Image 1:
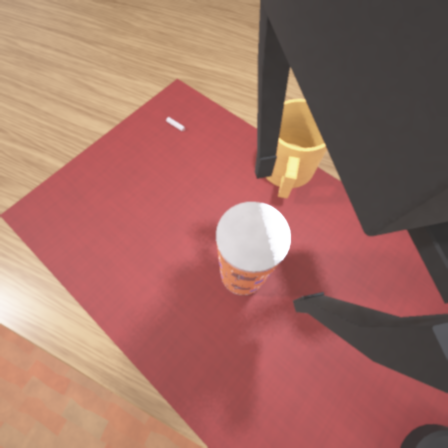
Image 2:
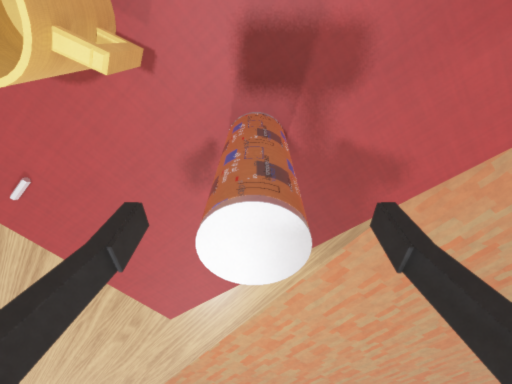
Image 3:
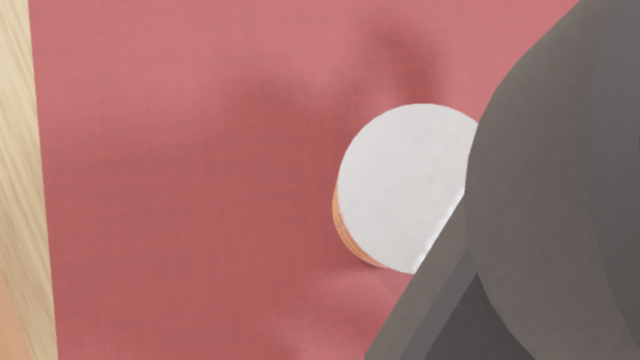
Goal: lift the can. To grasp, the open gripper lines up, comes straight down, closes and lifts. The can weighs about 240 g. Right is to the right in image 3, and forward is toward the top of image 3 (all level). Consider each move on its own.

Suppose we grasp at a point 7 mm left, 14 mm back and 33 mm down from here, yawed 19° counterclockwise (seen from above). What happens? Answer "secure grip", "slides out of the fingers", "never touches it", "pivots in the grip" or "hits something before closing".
hits something before closing

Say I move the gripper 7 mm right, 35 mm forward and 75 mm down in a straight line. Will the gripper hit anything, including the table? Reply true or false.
true

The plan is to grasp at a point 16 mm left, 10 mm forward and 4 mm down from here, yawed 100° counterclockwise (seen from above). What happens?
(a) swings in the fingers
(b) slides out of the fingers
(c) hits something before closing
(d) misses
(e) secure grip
e
